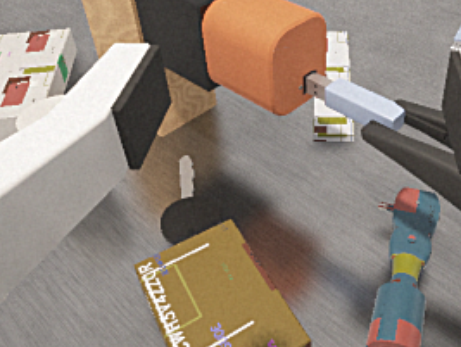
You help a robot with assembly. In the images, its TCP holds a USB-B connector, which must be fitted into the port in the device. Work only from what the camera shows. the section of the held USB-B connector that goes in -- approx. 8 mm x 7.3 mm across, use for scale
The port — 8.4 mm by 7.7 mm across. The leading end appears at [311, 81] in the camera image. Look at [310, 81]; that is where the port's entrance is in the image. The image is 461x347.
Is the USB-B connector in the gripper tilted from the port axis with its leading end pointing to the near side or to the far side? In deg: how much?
0°
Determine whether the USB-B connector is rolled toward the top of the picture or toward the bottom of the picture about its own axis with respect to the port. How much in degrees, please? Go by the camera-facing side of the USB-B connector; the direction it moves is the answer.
Hard to tell from this view: probably between 22° up and 20° down. I'd look again from closer, or from another side.
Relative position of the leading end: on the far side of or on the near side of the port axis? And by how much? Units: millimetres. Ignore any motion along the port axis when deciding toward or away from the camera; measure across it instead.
0.0 mm
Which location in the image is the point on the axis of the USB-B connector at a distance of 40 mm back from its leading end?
[385, 117]
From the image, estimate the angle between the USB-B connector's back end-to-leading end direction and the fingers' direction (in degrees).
0°
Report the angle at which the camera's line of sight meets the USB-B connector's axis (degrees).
58°
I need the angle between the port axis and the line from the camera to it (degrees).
58°
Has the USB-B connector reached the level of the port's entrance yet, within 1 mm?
Yes
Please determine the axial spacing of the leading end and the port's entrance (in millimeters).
0.5 mm
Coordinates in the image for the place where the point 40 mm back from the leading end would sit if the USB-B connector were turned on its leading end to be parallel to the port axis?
[385, 117]
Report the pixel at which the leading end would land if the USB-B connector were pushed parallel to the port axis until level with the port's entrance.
[310, 81]
